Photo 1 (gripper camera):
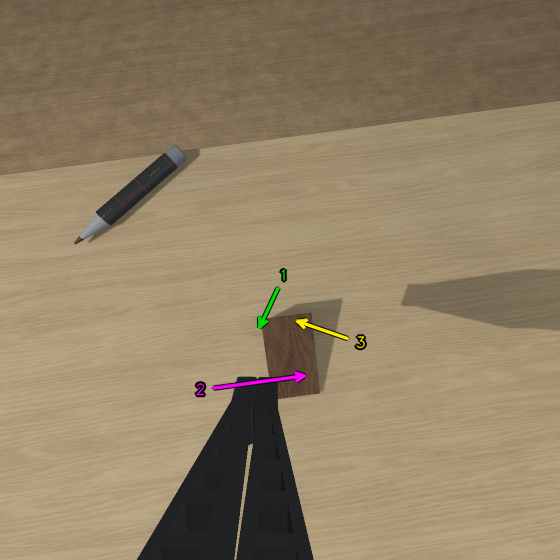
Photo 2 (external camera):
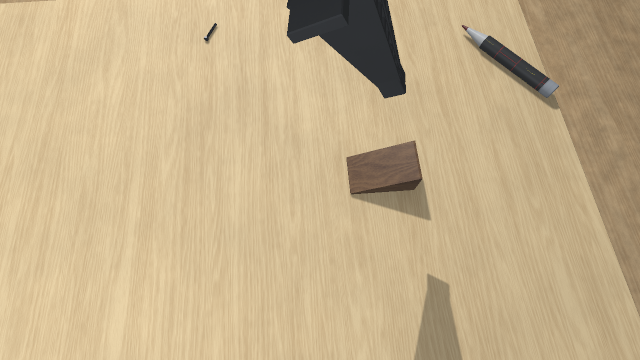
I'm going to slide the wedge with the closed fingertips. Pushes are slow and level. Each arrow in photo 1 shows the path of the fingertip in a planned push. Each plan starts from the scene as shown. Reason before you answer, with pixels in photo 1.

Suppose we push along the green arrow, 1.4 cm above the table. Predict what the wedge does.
Center of mass: (289, 346)
Path: (277, 288) to (259, 326)
Looking along the push, its line passes 2.6 cm right of the center of mass.
Pushing on the right turns it counterclockwise.
Answer: It slides, and turns counterclockwise by about 30° (seen from above).

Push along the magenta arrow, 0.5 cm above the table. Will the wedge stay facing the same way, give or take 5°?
Center of mass: (289, 346)
Path: (214, 388) to (304, 375)
Looking along the push, its line passes 2.3 cm right of the center of mass.
Pushing on the right turns it counterclockwise.
Answer: No
